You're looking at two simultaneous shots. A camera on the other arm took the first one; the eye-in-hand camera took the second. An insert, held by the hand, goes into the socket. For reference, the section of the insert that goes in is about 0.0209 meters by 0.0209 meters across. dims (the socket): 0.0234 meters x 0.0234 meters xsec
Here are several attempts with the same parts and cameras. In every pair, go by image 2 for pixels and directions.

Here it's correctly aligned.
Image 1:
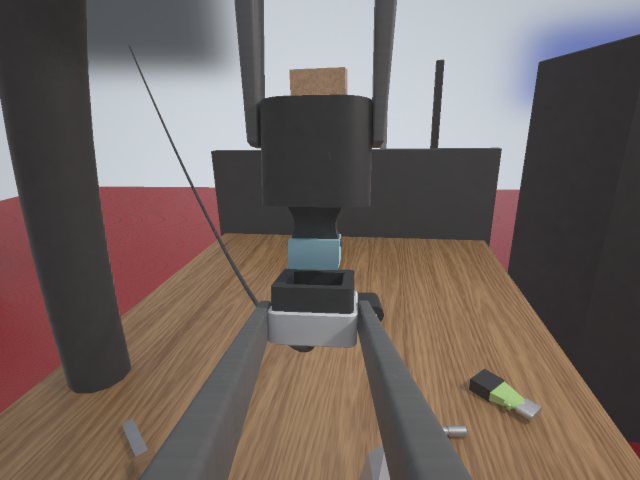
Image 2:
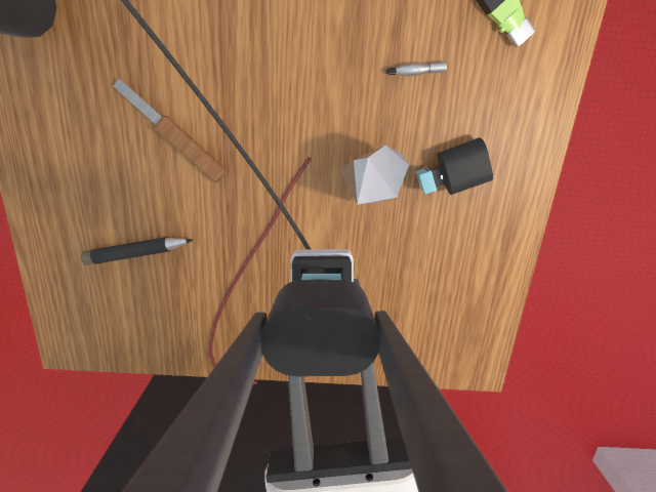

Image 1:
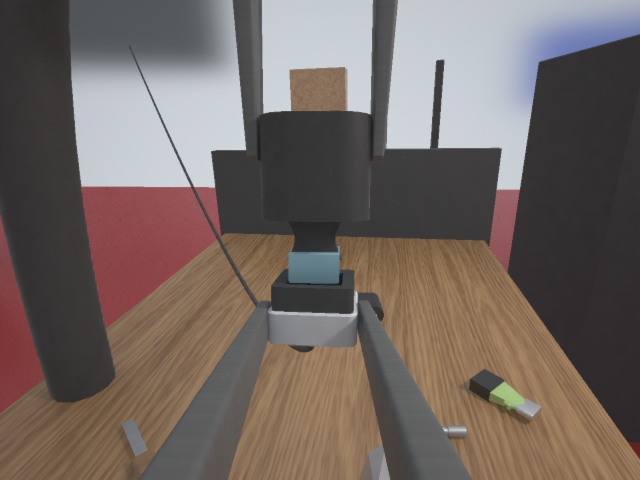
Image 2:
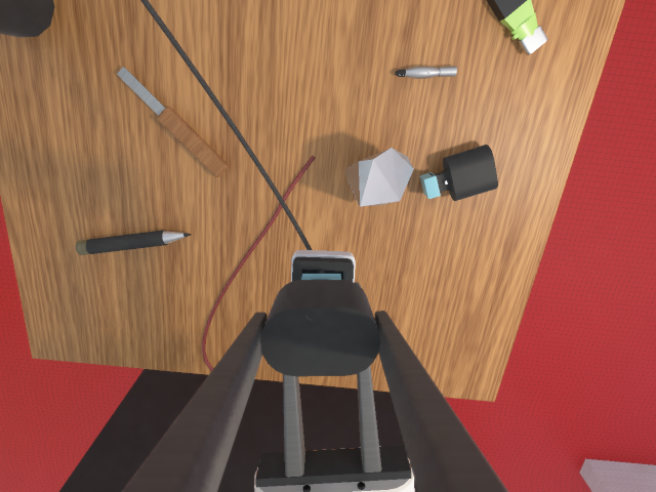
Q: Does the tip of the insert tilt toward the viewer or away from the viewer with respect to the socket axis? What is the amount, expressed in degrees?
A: 0 deg
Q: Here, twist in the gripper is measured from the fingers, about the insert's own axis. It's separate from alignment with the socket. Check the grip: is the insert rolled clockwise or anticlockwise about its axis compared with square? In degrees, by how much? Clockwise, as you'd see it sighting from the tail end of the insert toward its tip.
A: 0 deg
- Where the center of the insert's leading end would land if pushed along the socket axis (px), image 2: [321, 291]
